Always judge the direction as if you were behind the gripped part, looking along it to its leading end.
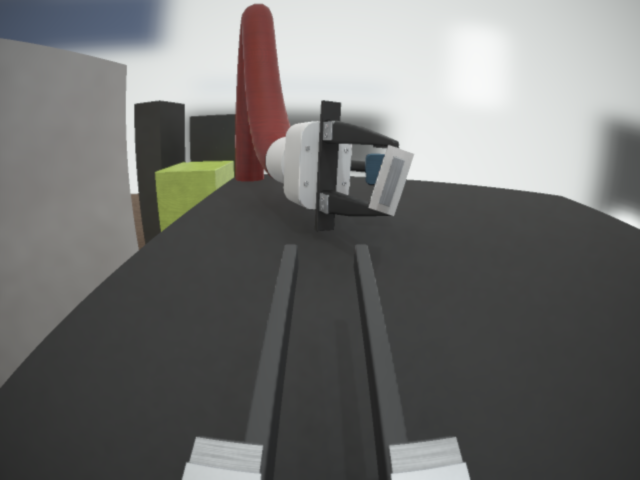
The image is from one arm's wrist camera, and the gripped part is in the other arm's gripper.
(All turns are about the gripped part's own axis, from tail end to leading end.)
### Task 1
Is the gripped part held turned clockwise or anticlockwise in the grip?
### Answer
Anticlockwise
